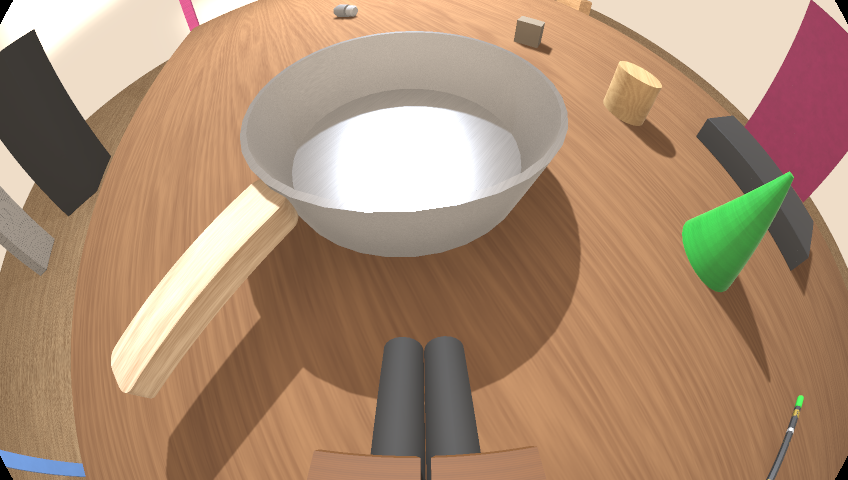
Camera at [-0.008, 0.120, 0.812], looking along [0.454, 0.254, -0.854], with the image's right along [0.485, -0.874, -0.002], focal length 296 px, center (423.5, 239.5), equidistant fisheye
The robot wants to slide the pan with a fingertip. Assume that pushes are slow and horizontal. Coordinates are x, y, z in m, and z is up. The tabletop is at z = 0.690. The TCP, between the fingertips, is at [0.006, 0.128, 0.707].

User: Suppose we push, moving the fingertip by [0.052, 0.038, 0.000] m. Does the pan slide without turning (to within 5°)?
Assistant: Yes

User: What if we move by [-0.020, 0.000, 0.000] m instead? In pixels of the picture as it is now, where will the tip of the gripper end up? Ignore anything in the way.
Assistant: [395, 402]

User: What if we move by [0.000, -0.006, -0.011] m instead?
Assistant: [437, 366]

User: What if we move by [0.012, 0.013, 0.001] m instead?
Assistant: [409, 309]
